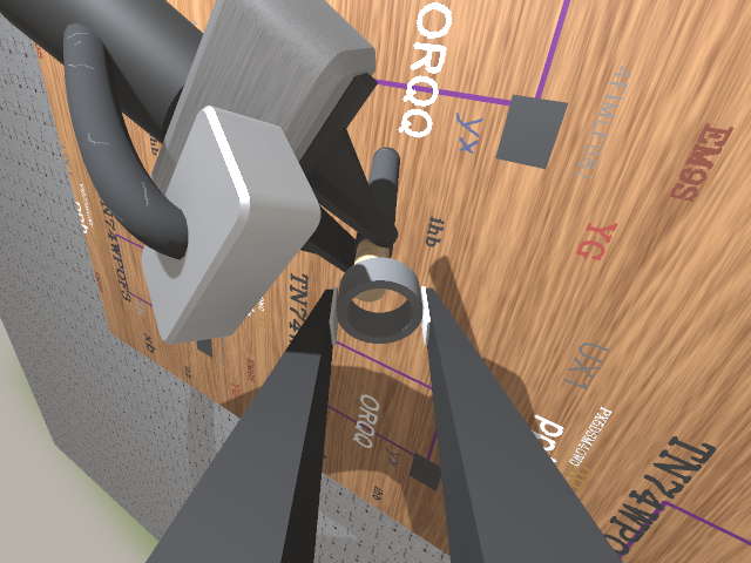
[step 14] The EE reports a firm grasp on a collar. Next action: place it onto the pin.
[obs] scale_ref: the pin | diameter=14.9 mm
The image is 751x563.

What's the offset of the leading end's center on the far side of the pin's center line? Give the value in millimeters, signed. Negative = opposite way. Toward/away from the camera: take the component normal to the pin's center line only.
-1.6

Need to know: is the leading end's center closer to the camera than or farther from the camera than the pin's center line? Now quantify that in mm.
closer, 1.6 mm

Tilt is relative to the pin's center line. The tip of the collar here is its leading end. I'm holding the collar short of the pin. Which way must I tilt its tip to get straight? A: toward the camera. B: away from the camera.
A

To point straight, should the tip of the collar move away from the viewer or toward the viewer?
toward

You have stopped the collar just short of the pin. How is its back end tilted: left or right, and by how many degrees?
Right, 4°

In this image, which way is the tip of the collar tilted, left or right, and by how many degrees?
Left, 4 degrees

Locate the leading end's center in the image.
[379, 289]

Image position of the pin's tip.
[367, 288]

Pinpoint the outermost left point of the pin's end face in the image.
[349, 286]

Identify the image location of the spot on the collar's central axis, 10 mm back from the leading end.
[379, 306]

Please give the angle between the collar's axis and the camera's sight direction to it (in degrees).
40 degrees

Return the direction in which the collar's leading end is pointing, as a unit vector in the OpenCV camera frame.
[0.01, -0.62, 0.78]

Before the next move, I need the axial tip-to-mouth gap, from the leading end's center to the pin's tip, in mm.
1.5 mm

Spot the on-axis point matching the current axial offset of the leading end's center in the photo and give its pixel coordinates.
[367, 291]

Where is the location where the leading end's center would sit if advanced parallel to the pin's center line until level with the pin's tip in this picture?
[379, 287]

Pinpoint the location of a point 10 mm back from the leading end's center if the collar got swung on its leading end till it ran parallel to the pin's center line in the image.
[377, 307]
